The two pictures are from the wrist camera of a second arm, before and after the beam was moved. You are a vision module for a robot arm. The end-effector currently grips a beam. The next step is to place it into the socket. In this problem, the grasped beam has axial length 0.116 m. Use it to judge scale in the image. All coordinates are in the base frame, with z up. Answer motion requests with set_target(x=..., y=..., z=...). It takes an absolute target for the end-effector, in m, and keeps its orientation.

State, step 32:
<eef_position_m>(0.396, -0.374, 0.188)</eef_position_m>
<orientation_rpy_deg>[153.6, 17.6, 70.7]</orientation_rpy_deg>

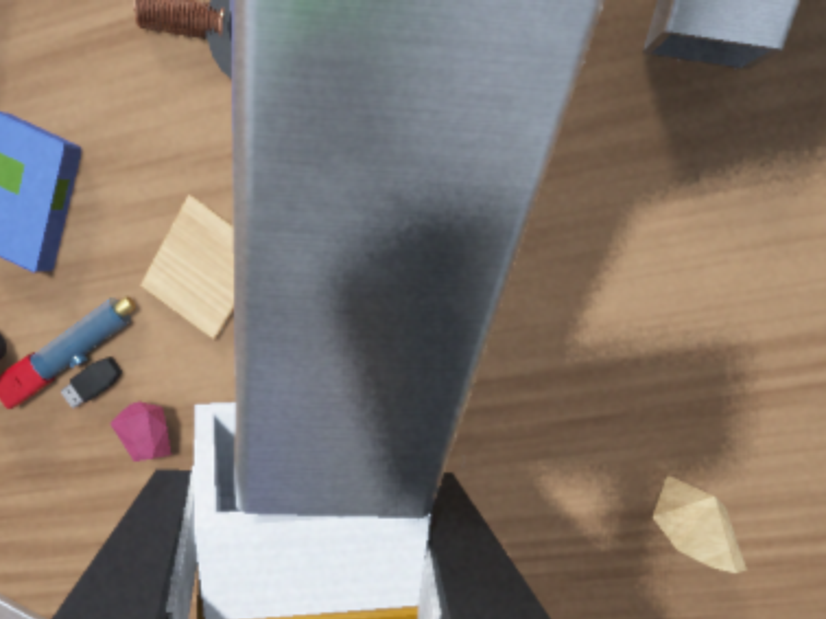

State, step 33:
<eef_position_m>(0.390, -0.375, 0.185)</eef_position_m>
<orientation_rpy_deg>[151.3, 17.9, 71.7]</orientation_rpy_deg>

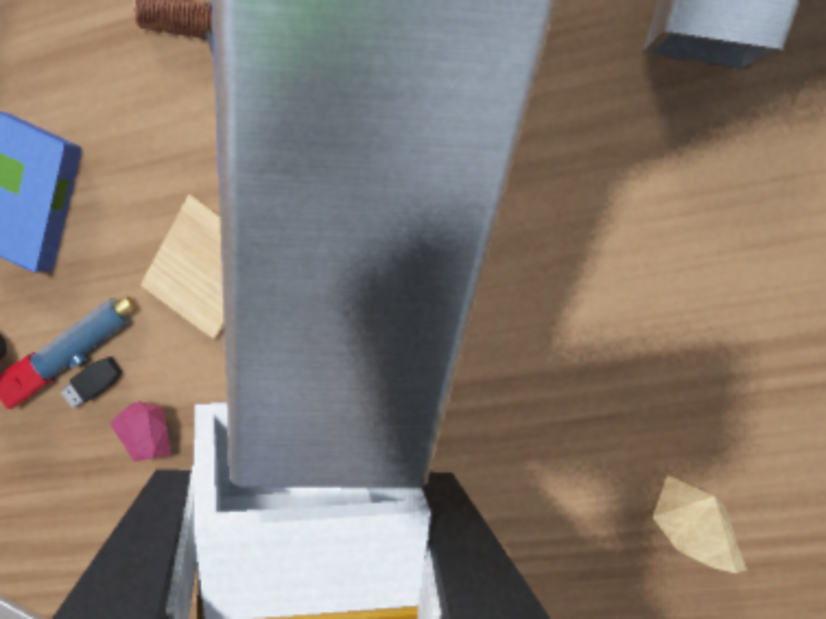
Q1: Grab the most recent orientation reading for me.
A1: [151.3, 17.9, 71.7]

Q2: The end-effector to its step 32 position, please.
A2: set_target(x=0.396, y=-0.374, z=0.188)

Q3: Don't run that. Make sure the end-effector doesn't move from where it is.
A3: set_target(x=0.390, y=-0.375, z=0.185)
